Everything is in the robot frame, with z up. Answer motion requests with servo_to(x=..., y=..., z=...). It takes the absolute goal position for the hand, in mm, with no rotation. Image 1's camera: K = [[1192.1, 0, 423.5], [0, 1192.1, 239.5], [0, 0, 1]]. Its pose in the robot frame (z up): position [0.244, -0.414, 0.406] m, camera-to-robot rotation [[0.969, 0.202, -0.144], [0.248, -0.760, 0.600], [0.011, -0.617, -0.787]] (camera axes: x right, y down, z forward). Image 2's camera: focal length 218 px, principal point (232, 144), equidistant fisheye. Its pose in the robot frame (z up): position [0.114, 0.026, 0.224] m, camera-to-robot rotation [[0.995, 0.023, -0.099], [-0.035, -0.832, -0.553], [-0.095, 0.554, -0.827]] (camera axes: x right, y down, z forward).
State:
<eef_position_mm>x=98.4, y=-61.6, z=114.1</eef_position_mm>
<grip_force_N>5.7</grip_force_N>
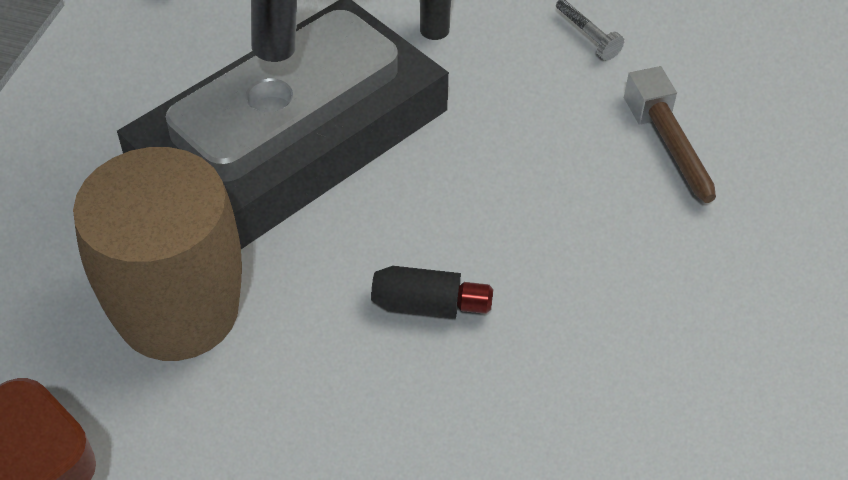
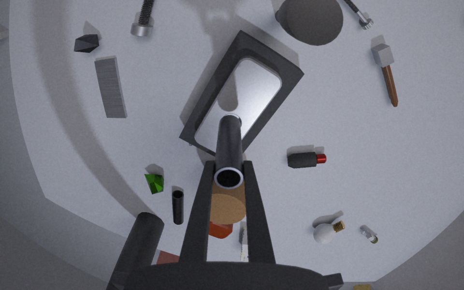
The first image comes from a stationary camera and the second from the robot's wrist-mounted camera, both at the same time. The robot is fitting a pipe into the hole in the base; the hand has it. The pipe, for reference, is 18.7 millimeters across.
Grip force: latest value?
5.7 N

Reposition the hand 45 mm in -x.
servo_to(x=53.4, y=-61.6, z=114.1)

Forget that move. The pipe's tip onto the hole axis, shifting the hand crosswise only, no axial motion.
servo_to(x=97.6, y=-70.6, z=114.1)
